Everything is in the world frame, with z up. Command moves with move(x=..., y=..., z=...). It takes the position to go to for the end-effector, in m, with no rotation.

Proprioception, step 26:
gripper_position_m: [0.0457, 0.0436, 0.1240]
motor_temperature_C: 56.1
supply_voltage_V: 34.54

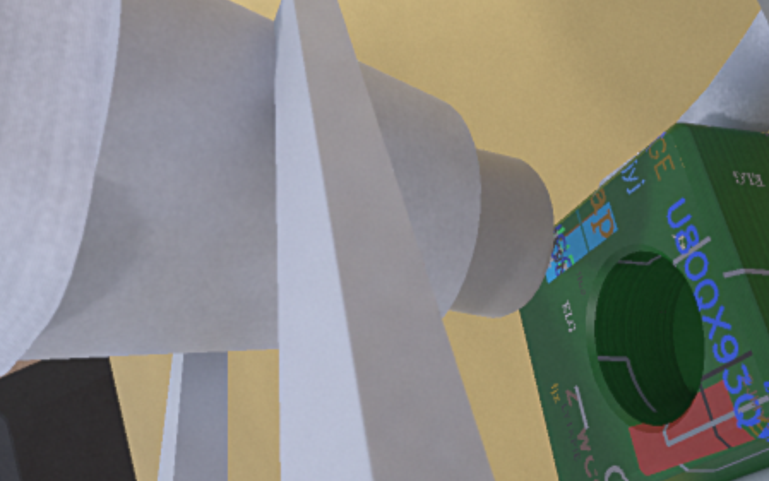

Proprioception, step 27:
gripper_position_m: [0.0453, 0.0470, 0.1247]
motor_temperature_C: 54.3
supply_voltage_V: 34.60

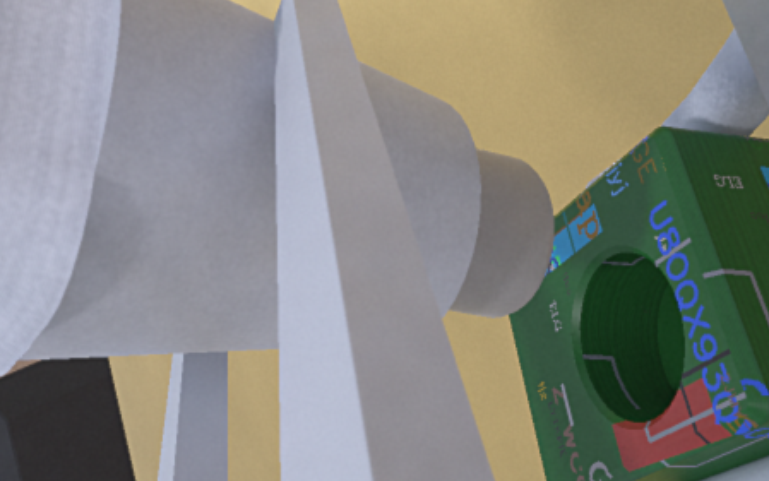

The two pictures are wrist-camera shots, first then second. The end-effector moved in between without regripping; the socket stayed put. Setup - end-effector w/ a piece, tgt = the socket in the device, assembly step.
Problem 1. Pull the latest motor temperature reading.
54.3 C

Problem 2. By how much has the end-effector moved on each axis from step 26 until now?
[-0.0004, 0.0034, 0.0007]

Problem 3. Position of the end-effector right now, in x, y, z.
[0.0453, 0.0470, 0.1247]
